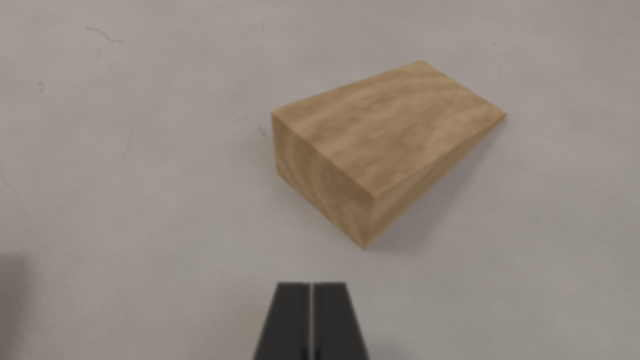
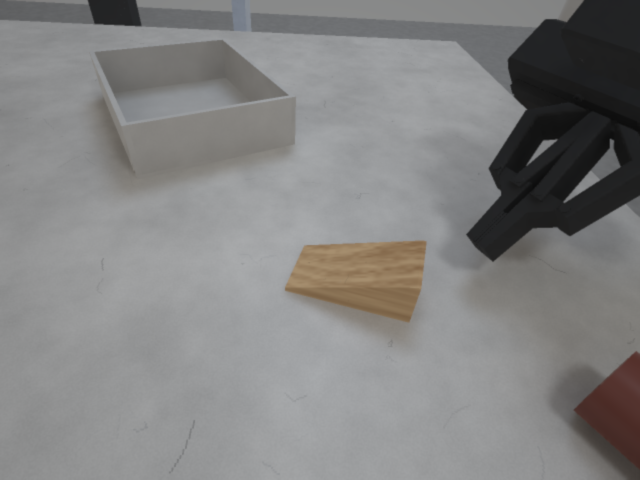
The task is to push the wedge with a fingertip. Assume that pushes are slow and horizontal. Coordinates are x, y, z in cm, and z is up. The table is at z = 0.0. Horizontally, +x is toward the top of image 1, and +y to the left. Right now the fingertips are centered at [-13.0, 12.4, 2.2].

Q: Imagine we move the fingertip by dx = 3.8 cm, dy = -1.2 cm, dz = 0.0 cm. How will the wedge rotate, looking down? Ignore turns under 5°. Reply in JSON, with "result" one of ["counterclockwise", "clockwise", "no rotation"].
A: {"result": "no rotation"}

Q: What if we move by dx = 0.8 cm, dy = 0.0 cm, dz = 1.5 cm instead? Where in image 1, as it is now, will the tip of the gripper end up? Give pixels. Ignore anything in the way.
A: [309, 270]

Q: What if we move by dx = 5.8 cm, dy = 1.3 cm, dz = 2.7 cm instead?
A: [254, 36]
